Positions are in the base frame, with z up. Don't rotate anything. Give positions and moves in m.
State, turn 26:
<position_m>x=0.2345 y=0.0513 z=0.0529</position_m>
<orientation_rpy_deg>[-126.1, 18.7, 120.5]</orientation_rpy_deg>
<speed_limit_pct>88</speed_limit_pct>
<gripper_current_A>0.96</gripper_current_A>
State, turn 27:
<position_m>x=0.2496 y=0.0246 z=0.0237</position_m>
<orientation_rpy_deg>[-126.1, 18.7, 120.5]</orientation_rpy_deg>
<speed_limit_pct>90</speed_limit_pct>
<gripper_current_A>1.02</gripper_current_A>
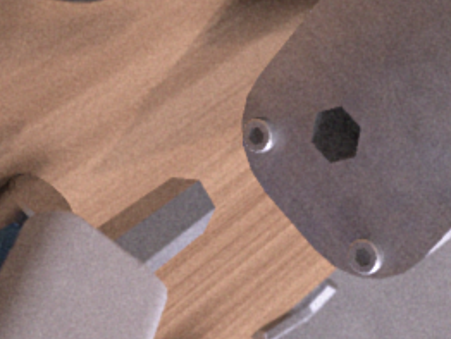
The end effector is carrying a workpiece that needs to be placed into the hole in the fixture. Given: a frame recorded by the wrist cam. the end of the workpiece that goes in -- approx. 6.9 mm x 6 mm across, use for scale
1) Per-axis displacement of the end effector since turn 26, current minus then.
x=0.0151 y=-0.0267 z=-0.0292
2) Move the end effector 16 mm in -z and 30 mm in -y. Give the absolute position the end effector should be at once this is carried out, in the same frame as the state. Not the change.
x=0.2496 y=-0.0054 z=0.0077
